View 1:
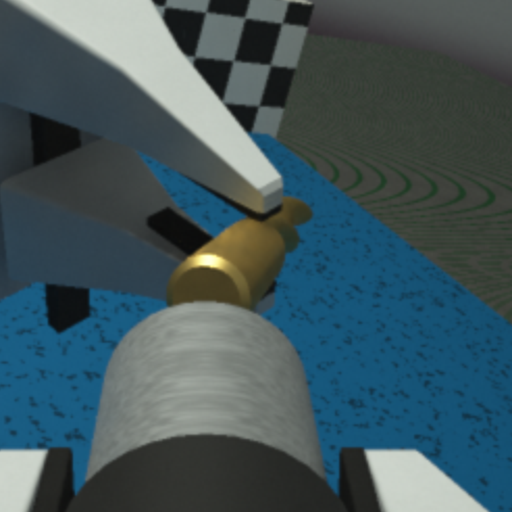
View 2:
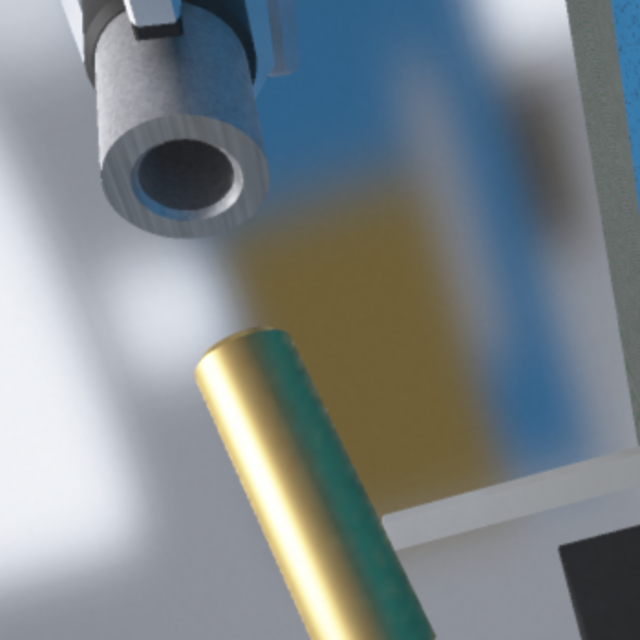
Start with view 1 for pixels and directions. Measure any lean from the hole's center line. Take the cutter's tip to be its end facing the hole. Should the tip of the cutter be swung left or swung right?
It should be swung right.

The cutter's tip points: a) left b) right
a

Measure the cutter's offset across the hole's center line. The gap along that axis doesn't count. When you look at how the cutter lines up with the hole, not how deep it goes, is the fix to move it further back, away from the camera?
No

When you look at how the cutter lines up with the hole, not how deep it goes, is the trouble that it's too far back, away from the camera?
Yes

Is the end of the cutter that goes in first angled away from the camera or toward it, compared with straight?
toward

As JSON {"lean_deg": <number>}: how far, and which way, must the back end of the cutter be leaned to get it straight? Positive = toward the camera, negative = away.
{"lean_deg": 15}
